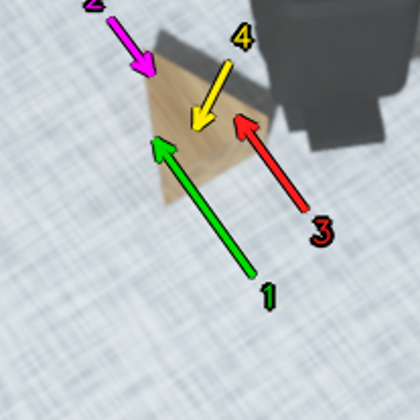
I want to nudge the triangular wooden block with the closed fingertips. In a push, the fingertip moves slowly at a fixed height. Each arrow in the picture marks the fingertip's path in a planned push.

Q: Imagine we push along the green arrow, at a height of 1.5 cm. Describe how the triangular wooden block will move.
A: It slides, and turns clockwise by about 40° (seen from above).
